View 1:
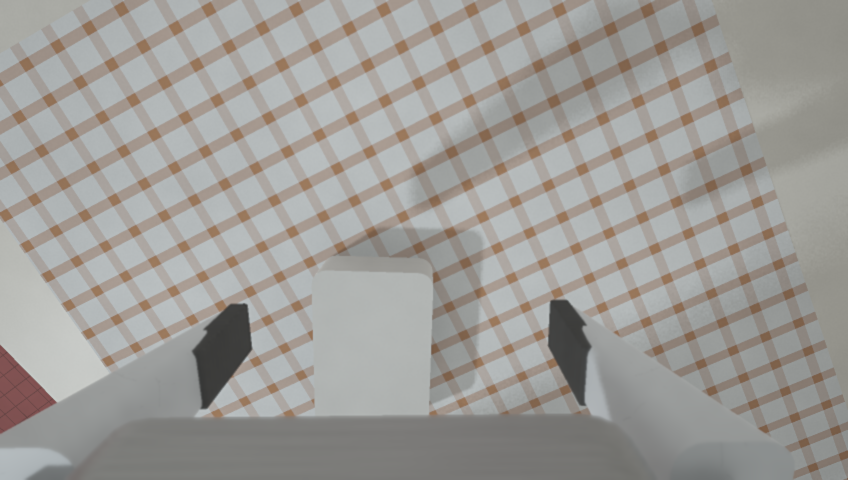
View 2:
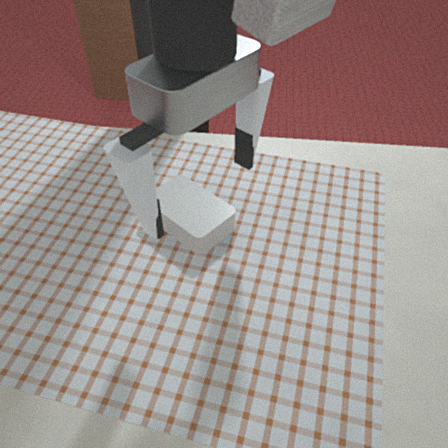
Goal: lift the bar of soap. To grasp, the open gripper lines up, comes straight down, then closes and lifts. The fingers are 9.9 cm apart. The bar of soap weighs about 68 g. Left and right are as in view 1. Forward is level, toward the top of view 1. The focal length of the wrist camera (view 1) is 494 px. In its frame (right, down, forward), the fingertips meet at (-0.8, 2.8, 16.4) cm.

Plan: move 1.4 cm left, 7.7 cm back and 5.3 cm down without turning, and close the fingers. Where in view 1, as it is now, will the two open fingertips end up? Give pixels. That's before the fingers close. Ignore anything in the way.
(274, 431) and (483, 429)

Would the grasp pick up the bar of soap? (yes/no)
no
